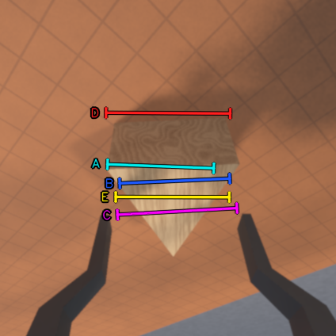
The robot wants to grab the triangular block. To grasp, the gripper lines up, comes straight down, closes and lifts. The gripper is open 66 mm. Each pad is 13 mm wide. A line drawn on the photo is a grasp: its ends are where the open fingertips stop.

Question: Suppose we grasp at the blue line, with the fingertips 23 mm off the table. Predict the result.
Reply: It's held firmly, and lifts cleanly.
